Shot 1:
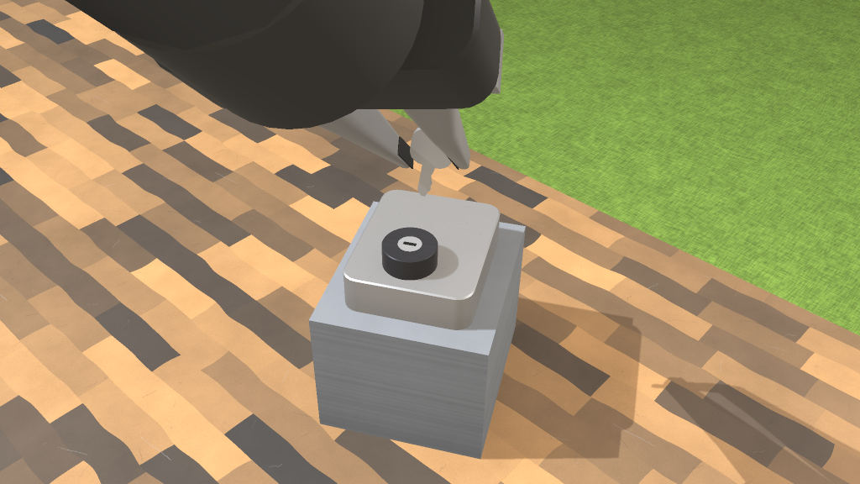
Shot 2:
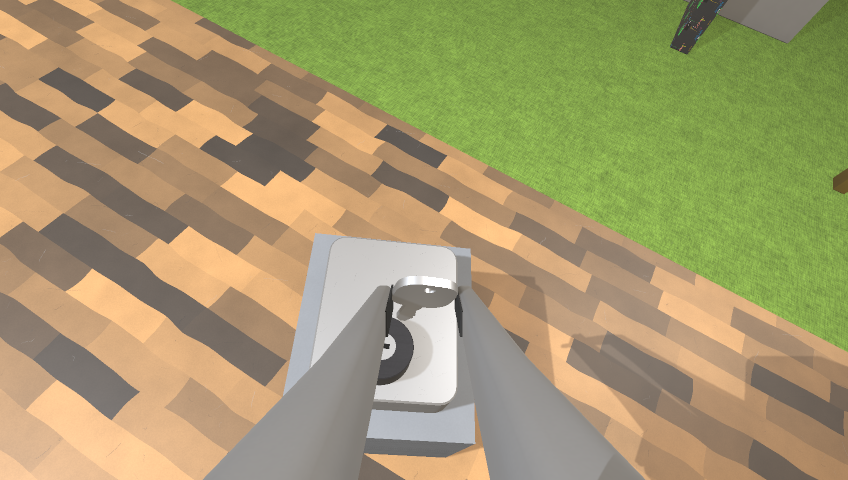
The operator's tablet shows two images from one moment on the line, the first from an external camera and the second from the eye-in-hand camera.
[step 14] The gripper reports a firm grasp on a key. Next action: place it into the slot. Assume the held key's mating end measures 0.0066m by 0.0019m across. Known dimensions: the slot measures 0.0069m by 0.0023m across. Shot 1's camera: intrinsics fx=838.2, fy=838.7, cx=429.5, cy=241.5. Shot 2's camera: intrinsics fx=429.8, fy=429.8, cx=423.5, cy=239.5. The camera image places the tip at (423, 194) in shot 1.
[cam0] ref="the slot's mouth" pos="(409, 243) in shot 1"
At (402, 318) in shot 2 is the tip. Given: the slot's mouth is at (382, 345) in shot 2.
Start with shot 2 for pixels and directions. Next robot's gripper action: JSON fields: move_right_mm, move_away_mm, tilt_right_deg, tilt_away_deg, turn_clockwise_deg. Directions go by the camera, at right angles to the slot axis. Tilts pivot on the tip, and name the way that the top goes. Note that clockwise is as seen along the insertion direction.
{"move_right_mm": -6.0, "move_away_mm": -3.1, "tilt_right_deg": -10, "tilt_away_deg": 2, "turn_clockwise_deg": 2}
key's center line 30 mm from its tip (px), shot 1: (432, 146)
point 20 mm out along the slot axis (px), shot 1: (409, 212)
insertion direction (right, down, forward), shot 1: [-0.01, 0.78, 0.62]
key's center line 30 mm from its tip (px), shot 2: (424, 292)
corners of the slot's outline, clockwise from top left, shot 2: (374, 342), (389, 344), (389, 349), (374, 347)
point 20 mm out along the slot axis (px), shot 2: (384, 331)
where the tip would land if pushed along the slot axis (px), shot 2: (396, 342)
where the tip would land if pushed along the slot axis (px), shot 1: (422, 243)
